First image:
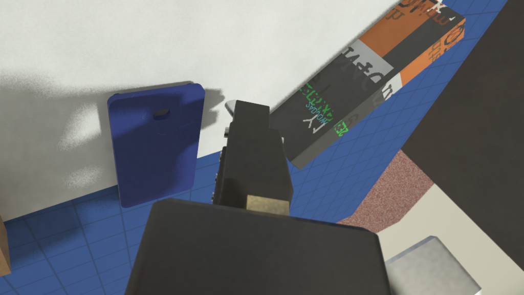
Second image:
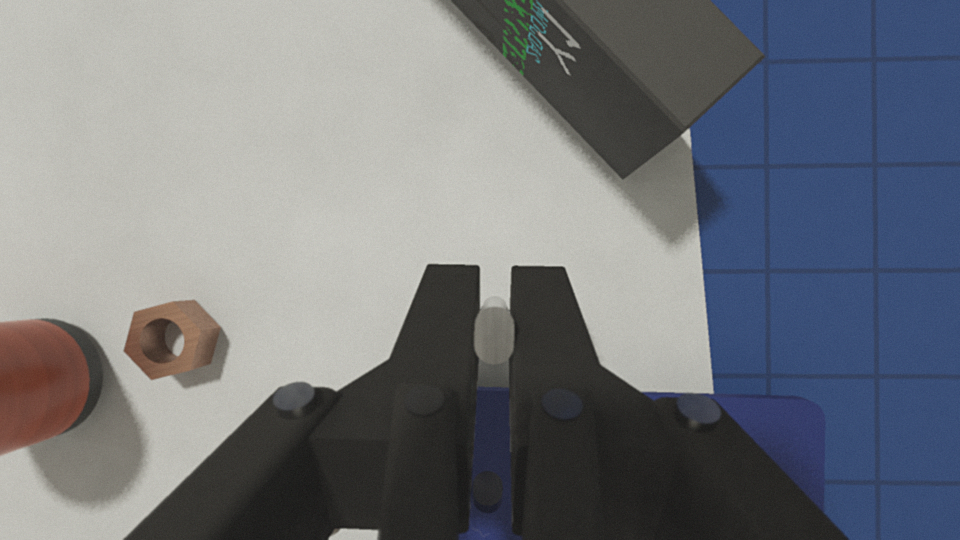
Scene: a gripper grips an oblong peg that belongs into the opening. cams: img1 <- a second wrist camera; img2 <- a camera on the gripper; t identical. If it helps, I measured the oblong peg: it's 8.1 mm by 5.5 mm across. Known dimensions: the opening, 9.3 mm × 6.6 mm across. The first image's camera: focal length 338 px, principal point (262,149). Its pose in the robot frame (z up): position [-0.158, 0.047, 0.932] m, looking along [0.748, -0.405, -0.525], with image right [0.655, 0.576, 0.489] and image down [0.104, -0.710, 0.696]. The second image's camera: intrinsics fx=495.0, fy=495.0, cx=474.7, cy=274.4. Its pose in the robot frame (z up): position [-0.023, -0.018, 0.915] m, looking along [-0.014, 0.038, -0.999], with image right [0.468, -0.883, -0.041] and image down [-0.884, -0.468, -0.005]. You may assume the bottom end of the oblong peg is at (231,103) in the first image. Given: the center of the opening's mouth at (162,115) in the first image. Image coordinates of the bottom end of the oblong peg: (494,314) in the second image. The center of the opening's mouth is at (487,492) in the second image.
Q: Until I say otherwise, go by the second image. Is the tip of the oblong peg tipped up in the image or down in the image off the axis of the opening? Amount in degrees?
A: 0 degrees
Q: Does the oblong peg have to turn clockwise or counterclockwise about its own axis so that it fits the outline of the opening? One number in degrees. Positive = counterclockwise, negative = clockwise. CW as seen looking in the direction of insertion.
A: 0
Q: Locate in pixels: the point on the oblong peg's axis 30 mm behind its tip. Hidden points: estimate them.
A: (494,328)
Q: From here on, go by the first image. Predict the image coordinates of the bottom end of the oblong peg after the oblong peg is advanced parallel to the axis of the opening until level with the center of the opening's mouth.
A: (230,103)
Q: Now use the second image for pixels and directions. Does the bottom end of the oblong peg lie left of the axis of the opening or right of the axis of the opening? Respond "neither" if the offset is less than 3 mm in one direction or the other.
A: neither
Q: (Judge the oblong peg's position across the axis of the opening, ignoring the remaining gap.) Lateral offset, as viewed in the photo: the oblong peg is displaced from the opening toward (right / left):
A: Right
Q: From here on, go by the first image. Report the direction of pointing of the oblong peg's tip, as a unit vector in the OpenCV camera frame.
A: [-0.49, -0.70, 0.53]
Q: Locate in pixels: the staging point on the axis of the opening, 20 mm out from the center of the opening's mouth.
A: (176,142)
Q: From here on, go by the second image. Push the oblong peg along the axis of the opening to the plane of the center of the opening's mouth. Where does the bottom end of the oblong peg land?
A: (494,314)
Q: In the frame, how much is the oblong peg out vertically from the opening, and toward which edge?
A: 38.9 mm, toward the top edge
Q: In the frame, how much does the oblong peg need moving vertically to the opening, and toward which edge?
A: 38.9 mm, toward the bottom edge
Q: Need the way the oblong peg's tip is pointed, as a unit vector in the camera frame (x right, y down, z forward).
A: [0.04, 0.01, 1.00]
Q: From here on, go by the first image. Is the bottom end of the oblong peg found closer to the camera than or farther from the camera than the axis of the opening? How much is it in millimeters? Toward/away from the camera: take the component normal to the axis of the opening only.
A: farther, 19.1 mm
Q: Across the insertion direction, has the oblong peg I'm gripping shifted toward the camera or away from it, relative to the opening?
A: It has shifted away from the camera.
